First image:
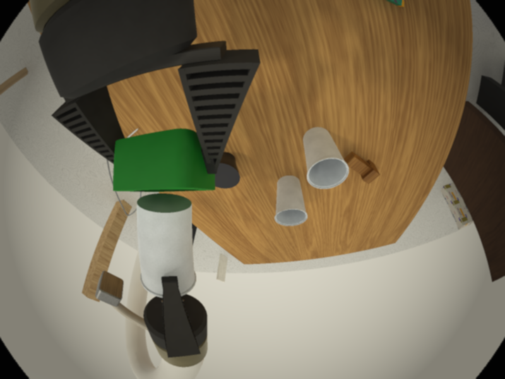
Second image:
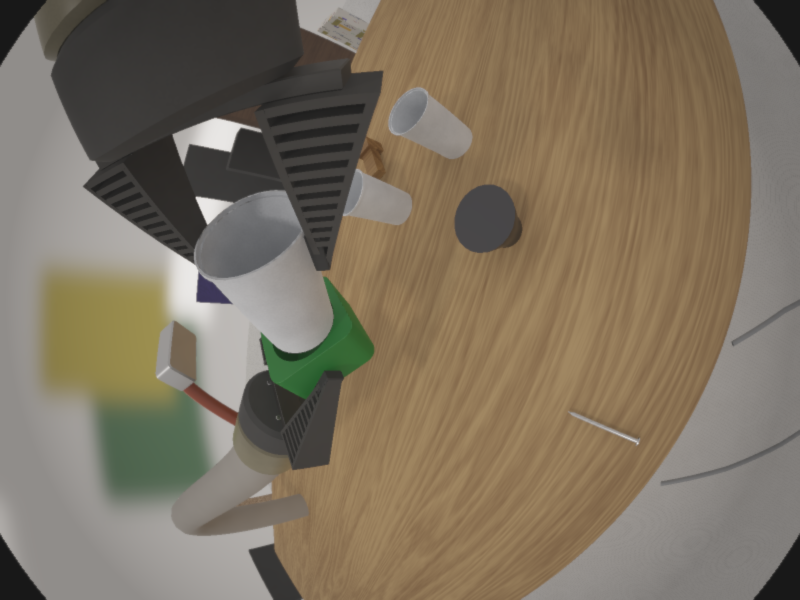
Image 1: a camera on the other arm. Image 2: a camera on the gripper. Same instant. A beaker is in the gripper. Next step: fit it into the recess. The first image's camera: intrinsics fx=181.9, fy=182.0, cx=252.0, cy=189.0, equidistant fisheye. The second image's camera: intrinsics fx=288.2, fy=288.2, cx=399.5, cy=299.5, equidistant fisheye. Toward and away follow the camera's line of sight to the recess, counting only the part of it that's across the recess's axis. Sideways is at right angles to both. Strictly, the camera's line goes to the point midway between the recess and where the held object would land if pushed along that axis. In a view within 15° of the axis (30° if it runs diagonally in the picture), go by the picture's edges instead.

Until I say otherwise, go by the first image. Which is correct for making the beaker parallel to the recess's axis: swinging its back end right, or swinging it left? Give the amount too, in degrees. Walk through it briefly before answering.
Leading end at (164, 201)
50 mm back along its center line: (166, 257)
If it were straight, that would be at (170, 266)
The difference has a component of 2.8 px left
At about 1.2 px/mm, that's 2.8 / 1.2 = 2.3 mm
Its back end leans asin(2.3 / 50) = 3° that way, so its leading end points right
Answer: 3° right
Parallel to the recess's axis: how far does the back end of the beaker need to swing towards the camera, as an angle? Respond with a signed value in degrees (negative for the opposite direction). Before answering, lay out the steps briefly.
If it were straight, the beaker would be seen about 92° from end-on
It's seen about 110° from end-on
Its back end leans 110 - 92 = 18° away from the camera, so its leading end points towards the camera
Answer: 18
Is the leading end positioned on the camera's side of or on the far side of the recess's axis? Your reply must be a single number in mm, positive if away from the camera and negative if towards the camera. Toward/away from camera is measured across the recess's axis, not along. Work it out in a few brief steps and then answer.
The first image: leading end at (164, 201), recess at (166, 190)
The second image: leading end at (299, 320), recess at (301, 326)
Let g be the gap along the axis, d the offset away from the first image's camera, and s the offset to the right in the first image
s ≈ -1.7 mm
In the first image it looks 8.0 mm out along the axis: 1.0 g + 0.03 d = 8.0
In the second image it looks -1.8 mm across the axis (down is positive): -0.64 d - 0.76 s = -1.8
Solving: g = 7.9 mm, d = 4.8 mm
Answer: 4.8
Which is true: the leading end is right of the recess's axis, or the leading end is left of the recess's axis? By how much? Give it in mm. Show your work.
Leading end at (164, 201), recess at (166, 190)
Gap along the axis ≈ 7.9 mm
Pushed straight in, it lands at (164, 190)
Its miss has a component of 2.3 px left
Scale that way ≈ 1.34 px/mm
Offset = 2.3 / 1.34 = 1.7 mm
Answer: 1.7 mm left
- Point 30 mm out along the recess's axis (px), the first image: (168, 232)
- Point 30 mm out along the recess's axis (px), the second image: (271, 298)
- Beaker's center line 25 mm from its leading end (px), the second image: (285, 296)
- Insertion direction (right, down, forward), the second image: [0.33, 0.56, 0.76]
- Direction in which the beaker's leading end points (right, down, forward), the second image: [0.02, 0.56, 0.83]
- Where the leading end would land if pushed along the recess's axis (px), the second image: (306, 327)
